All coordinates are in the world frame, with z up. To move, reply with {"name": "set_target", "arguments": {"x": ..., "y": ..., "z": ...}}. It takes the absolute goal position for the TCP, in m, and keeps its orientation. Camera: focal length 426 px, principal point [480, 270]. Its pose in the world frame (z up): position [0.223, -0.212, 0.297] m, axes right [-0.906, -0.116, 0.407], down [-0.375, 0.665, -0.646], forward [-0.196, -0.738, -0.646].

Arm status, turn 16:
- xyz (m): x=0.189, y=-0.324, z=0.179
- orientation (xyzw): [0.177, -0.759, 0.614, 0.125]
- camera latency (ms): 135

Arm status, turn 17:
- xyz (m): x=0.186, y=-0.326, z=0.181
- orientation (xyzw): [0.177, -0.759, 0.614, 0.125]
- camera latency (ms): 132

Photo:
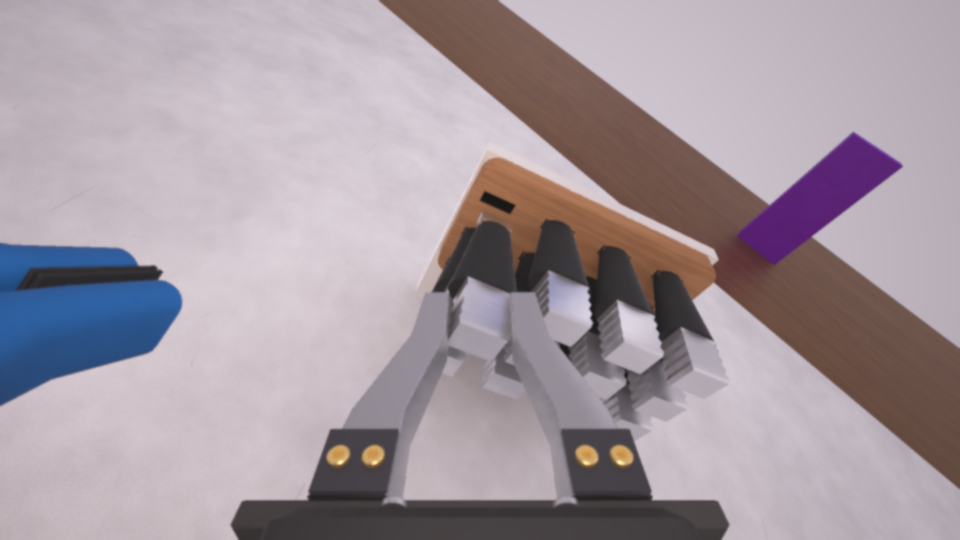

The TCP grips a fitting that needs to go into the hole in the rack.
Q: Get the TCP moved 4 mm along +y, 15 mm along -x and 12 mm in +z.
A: {"name": "set_target", "arguments": {"x": 0.171, "y": -0.322, "z": 0.193}}

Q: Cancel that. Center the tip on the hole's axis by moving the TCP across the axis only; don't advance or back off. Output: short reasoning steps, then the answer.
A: Now at x=0.186, y=-0.326, z=0.181
Move by x=0.002, y=0.000, z=0.004
x: 0.186 + 0.002 = 0.188
y: -0.326 + 0.000 = -0.326
z: 0.181 + 0.004 = 0.185
Answer: {"name": "set_target", "arguments": {"x": 0.188, "y": -0.326, "z": 0.185}}

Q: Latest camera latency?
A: 132 ms

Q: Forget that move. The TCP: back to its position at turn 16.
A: {"name": "set_target", "arguments": {"x": 0.189, "y": -0.324, "z": 0.179}}
